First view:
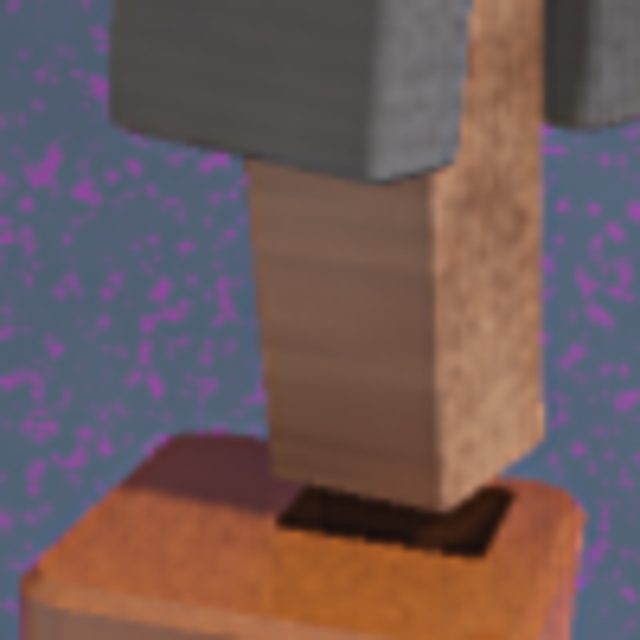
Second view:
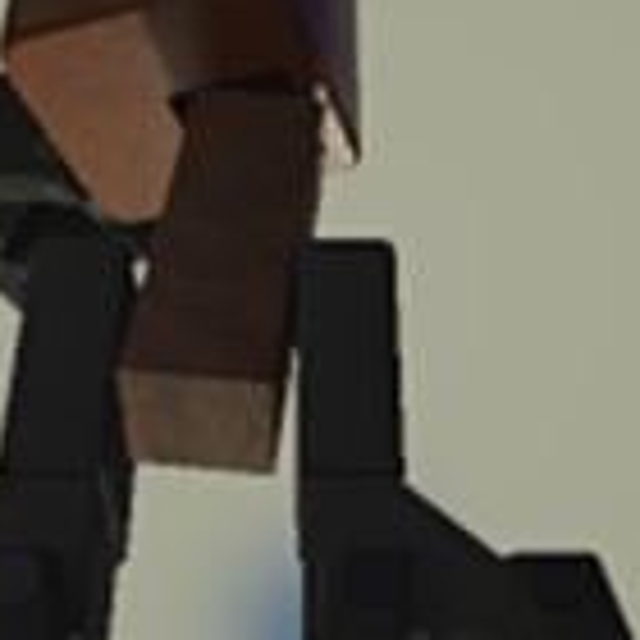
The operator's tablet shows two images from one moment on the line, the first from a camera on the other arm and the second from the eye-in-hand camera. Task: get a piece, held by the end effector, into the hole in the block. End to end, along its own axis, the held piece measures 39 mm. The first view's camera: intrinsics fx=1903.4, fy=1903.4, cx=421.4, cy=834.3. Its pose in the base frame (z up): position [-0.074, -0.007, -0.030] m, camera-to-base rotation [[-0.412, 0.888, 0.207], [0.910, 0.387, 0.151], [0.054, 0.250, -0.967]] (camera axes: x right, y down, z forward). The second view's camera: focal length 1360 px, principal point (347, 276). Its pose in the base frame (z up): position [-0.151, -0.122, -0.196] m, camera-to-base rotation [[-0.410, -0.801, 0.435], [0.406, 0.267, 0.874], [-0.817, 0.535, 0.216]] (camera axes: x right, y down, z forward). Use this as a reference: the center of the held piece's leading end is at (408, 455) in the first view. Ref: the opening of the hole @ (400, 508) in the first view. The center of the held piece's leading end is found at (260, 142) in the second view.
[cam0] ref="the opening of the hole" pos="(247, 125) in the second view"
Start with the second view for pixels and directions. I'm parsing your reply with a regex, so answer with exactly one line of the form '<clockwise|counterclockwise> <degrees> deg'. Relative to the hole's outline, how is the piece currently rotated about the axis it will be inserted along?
clockwise 19 deg

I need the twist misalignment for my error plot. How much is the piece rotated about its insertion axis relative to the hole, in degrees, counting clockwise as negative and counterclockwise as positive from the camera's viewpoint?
-19°

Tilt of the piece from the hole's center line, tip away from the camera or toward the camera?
Away

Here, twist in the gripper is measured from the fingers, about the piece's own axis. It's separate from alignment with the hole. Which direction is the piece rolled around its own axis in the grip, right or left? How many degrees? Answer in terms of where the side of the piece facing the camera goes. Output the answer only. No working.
0 deg

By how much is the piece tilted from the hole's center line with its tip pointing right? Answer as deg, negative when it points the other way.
+7

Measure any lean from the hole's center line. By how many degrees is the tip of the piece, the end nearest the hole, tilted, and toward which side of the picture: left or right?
7° to the right

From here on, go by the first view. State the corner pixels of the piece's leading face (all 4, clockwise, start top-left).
(267, 475), (376, 406), (546, 437), (445, 512)

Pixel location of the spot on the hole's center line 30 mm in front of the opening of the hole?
(440, 42)

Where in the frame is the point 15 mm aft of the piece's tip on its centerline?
(398, 236)

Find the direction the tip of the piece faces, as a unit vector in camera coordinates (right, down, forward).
[0.04, 0.83, 0.55]

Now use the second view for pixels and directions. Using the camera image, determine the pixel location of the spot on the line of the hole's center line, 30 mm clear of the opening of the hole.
(237, 342)

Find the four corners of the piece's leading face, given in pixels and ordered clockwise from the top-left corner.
(193, 88), (323, 98), (322, 194), (201, 183)

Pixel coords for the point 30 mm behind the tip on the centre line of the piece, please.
(214, 350)

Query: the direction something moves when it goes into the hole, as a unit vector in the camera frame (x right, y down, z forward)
[-0.01, -0.78, 0.62]

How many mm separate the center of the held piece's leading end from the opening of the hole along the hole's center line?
3 mm

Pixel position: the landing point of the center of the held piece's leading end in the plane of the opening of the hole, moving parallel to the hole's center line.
(261, 122)

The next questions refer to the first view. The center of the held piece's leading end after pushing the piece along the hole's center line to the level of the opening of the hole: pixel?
(404, 500)

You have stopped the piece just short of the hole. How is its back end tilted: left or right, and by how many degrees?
Left, 7°
